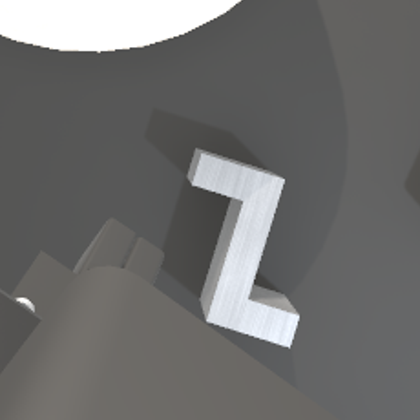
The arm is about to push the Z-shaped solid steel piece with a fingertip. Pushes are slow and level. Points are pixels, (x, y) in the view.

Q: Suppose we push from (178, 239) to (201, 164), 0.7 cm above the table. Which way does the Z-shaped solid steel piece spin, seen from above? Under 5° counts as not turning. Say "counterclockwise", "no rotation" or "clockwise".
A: clockwise
